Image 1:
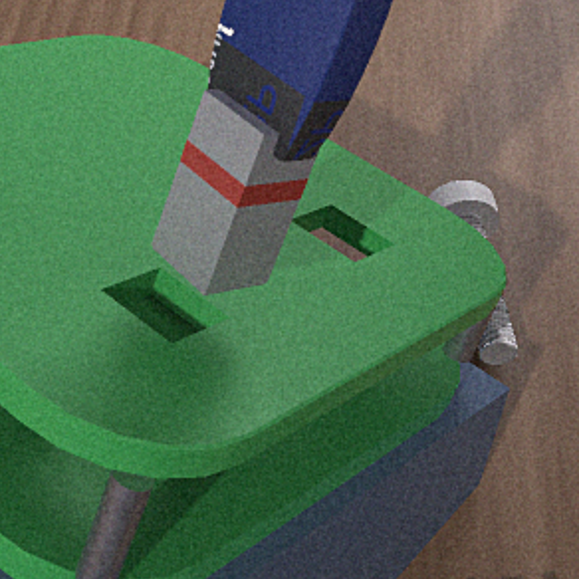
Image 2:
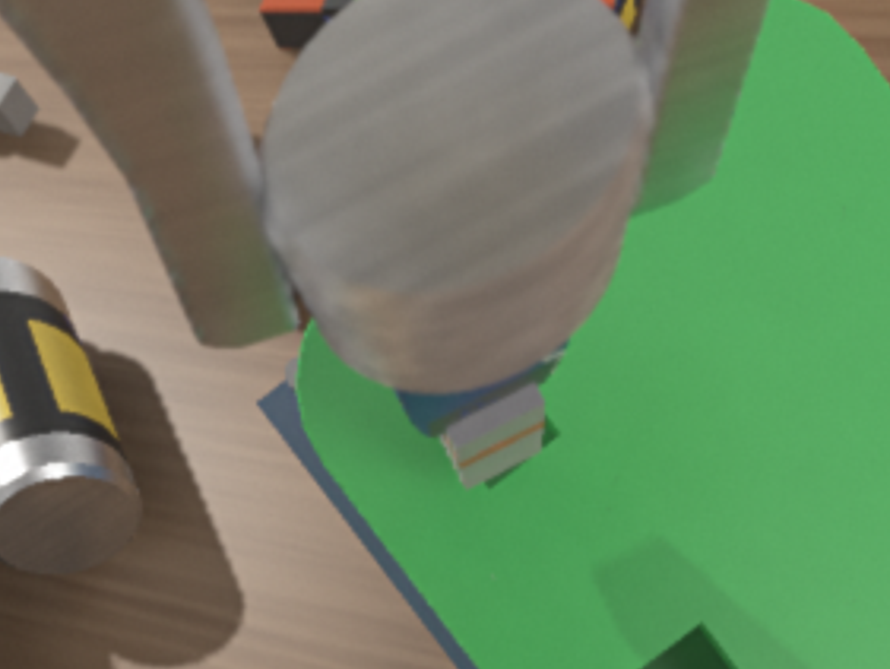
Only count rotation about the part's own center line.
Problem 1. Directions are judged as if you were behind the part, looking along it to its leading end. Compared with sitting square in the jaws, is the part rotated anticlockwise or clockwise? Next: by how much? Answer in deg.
anticlockwise, 5.9 degrees
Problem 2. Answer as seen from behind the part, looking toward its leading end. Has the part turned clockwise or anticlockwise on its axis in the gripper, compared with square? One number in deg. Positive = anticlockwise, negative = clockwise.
5.9
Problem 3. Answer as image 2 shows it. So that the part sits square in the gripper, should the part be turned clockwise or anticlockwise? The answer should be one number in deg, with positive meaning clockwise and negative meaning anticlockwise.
5.9
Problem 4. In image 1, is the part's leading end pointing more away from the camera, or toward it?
away
